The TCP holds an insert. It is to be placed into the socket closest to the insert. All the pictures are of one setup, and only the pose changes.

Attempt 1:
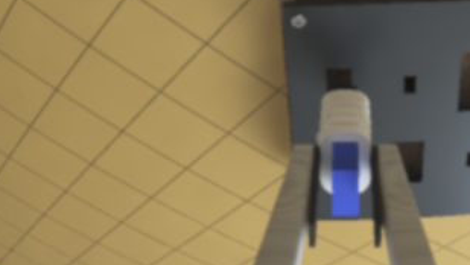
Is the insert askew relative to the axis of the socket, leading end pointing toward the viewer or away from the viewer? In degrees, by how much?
0°
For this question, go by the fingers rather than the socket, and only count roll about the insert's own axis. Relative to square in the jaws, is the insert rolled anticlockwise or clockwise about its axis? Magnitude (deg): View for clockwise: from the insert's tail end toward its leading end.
0°
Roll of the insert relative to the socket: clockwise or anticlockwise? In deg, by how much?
2° clockwise
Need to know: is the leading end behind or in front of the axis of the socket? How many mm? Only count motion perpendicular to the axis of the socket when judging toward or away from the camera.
0.7 mm behind
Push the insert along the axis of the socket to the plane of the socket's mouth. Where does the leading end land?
[345, 88]
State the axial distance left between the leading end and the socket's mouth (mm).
8.0

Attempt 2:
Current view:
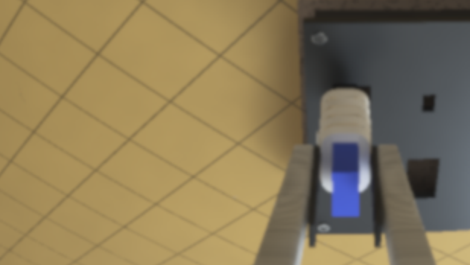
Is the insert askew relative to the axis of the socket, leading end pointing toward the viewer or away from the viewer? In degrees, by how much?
1° toward
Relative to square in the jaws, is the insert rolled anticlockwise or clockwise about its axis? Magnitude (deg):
0°
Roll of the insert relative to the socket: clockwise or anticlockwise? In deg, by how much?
0°
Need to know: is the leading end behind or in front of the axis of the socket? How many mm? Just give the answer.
4.5 mm in front
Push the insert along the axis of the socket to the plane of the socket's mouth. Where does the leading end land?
[344, 94]
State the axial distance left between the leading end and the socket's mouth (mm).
2.2

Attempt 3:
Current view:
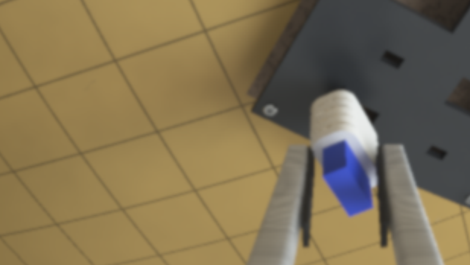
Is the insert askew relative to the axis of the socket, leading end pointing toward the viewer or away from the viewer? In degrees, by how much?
1° away
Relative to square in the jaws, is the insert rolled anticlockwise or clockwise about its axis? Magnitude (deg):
26° anticlockwise
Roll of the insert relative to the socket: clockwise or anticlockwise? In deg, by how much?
34° clockwise
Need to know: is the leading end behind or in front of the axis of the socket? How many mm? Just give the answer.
5.9 mm in front
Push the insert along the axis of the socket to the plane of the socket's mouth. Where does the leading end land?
[343, 101]
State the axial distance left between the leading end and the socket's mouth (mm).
0.9
